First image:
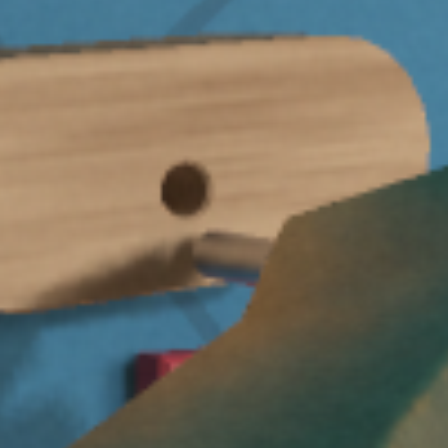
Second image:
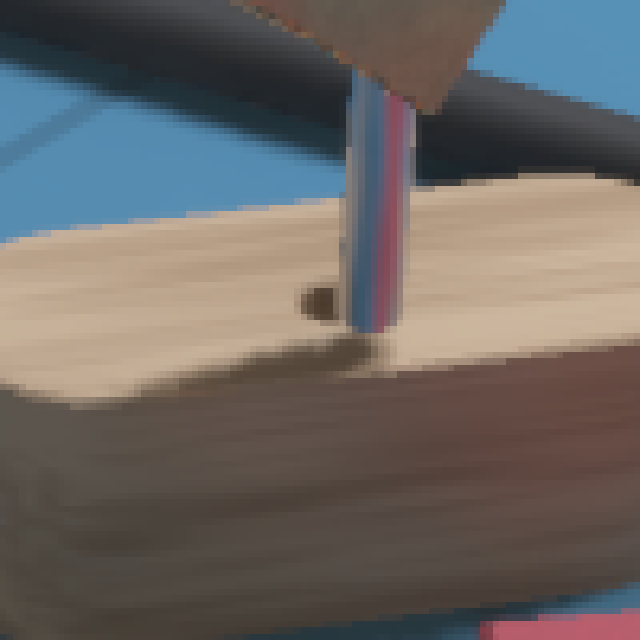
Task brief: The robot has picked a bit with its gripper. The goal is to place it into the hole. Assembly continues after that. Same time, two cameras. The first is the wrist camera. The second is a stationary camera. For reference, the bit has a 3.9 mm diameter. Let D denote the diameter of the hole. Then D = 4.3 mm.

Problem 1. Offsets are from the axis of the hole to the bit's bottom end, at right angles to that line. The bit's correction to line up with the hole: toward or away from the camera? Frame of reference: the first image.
Toward
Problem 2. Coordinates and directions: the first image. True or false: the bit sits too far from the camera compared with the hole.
True
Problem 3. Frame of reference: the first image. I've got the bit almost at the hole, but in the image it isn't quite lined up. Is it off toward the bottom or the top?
bottom
